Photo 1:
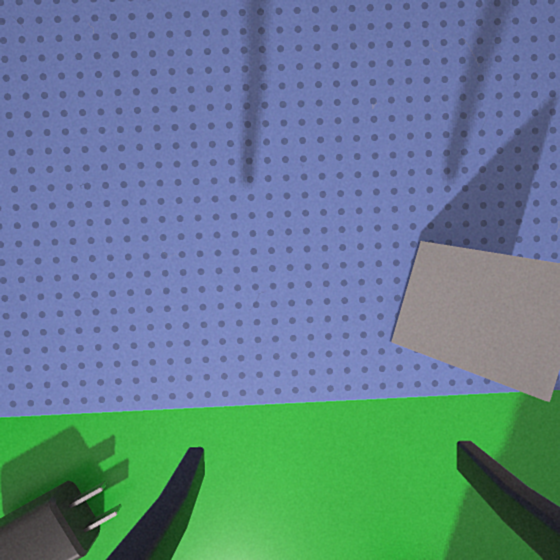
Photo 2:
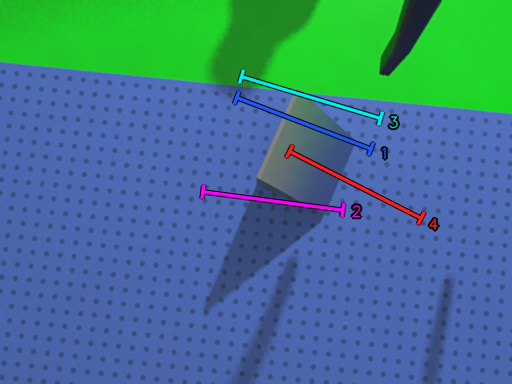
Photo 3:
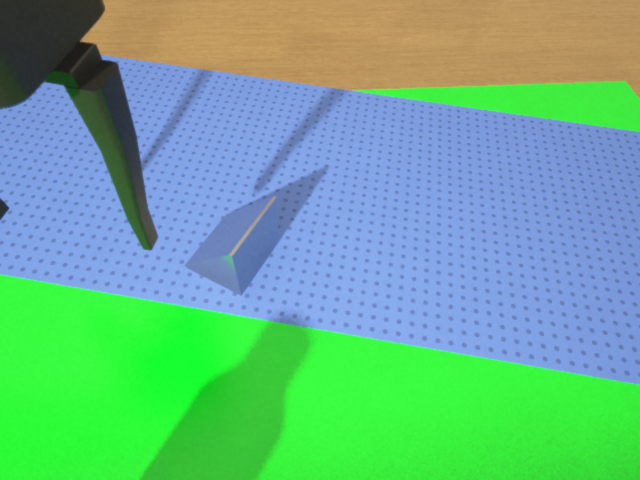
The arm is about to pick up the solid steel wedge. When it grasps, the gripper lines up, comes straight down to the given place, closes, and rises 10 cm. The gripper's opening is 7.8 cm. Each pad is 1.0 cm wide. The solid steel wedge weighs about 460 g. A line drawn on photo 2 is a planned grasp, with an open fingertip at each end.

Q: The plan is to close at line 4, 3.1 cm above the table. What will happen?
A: A finger hits the solid steel wedge on the way in.
